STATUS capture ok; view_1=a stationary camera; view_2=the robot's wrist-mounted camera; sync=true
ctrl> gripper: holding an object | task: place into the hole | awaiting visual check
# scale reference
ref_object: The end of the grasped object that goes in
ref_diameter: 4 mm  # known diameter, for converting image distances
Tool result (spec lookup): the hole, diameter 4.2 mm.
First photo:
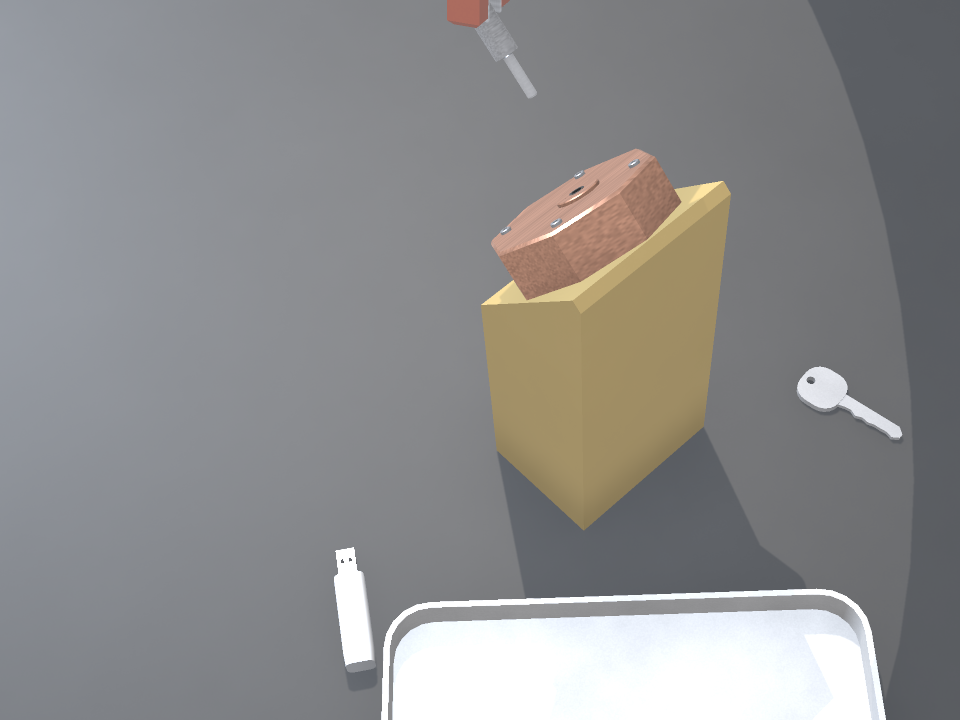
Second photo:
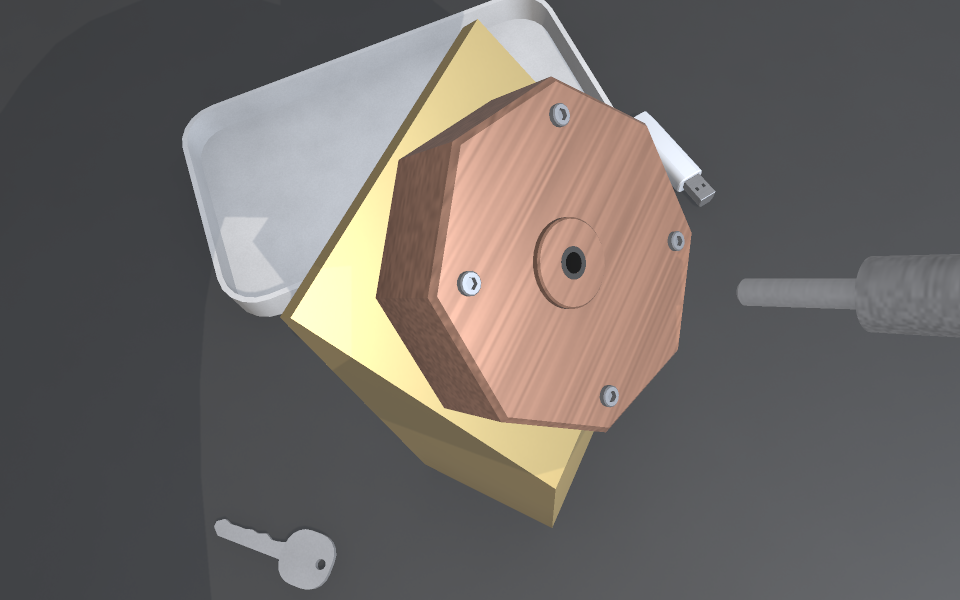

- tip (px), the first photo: (533, 96)
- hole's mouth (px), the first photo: (576, 190)
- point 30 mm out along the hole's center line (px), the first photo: (534, 121)
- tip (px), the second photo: (741, 292)
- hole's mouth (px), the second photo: (573, 262)
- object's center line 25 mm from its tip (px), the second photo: (935, 295)
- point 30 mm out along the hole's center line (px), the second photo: (705, 254)
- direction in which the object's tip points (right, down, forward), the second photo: [-0.61, -0.02, 0.79]
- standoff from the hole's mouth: 37.5 mm
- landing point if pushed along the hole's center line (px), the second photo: (567, 293)
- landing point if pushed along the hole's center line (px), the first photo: (585, 182)
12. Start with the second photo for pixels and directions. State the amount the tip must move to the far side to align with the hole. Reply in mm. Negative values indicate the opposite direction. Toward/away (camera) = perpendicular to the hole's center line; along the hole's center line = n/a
1.9
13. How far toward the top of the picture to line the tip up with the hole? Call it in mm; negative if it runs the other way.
5.9
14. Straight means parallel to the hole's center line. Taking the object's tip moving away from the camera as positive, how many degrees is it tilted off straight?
-2°
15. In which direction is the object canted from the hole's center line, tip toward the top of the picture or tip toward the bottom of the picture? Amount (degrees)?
up, 1 deg
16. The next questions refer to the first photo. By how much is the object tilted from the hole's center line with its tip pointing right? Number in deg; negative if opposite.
1
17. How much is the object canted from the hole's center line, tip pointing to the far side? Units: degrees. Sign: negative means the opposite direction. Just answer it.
-2
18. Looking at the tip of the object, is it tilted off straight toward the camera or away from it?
Toward
